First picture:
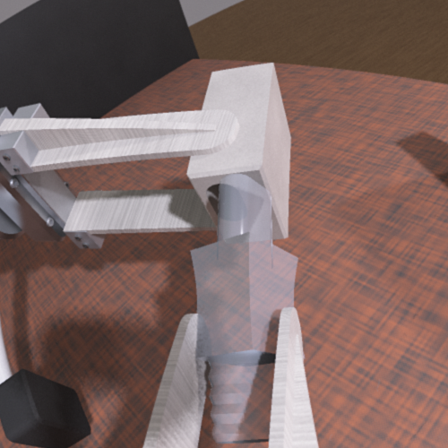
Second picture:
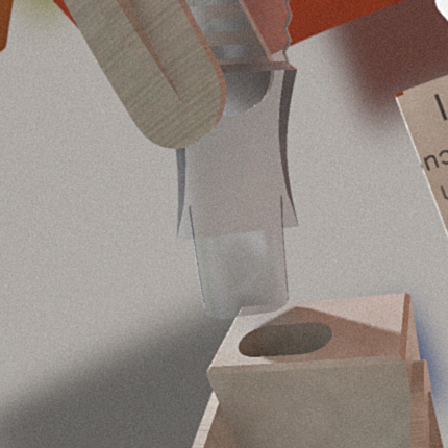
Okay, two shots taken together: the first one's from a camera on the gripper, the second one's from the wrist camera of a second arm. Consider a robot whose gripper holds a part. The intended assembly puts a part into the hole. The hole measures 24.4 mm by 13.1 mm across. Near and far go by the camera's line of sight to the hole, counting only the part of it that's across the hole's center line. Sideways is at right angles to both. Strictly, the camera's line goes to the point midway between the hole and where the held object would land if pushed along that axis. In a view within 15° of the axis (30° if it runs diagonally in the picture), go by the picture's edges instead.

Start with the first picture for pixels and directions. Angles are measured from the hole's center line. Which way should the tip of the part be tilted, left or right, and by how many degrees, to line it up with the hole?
Right, 4.2 degrees

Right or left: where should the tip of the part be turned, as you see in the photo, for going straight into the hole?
right

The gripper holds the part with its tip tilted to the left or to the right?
The tip is tilted to the left.

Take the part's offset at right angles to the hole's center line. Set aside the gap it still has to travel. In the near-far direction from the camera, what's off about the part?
It's too near the camera.

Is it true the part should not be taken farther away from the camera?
No

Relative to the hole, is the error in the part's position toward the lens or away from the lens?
Toward the lens

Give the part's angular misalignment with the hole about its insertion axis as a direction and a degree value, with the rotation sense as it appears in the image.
anticlockwise 21.6 deg

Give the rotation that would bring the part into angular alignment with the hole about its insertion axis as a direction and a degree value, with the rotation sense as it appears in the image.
clockwise 21.6 deg

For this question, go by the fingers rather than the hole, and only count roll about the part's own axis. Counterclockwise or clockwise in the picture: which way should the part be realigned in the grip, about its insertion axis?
clockwise

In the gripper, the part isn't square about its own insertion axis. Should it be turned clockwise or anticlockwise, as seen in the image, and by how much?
clockwise, 22.3°

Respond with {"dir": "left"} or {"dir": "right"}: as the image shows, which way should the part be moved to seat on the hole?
{"dir": "left"}

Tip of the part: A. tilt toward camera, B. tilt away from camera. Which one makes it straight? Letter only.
B
